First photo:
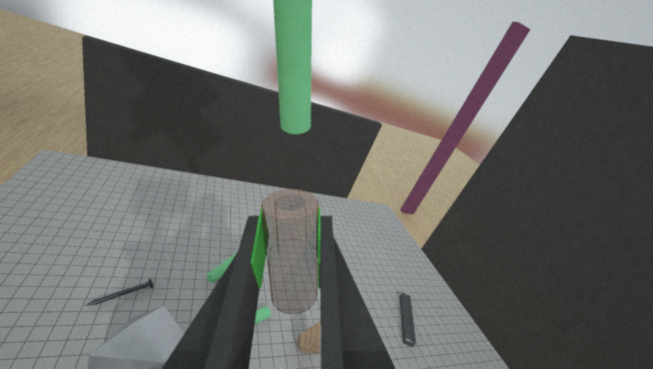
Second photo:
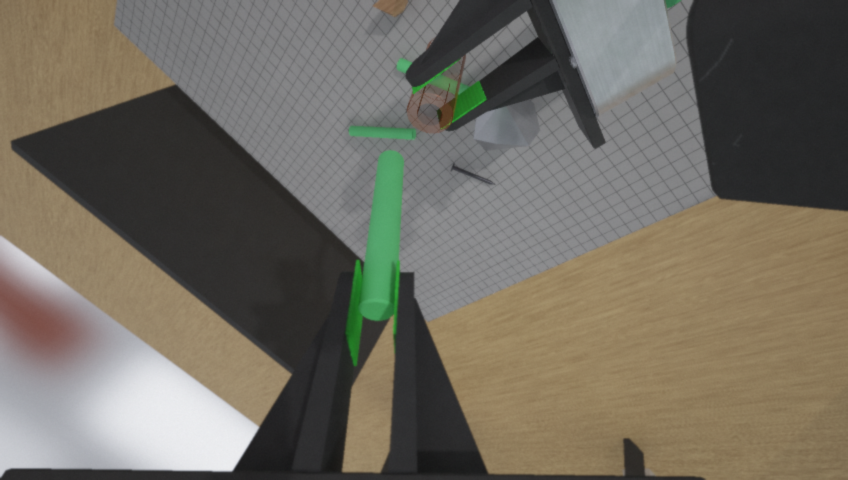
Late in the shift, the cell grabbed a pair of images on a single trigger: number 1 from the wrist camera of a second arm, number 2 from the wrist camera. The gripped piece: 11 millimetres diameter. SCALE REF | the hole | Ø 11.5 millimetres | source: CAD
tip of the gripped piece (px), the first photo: (295, 127)
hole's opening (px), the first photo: (290, 201)
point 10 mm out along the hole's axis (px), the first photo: (289, 177)
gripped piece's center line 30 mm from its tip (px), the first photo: (293, 40)
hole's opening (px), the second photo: (429, 114)
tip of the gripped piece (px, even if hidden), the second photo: (391, 160)
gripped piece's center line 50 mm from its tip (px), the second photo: (383, 245)
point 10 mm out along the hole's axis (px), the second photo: (425, 129)
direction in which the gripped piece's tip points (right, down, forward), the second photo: [0.01, -0.73, 0.68]
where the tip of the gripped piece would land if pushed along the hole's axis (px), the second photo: (402, 124)
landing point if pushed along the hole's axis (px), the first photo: (297, 184)
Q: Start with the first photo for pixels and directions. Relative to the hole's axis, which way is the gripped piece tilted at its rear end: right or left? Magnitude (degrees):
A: 0°
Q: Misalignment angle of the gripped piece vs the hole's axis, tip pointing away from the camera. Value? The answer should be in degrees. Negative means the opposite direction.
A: +14
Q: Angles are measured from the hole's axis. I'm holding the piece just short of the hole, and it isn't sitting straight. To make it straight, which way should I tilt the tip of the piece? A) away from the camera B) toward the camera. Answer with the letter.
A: B
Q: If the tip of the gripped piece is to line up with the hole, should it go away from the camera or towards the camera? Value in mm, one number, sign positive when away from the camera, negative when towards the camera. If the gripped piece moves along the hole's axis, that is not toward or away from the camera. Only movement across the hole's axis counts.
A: -14
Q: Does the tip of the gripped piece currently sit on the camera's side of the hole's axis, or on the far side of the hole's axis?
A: far side
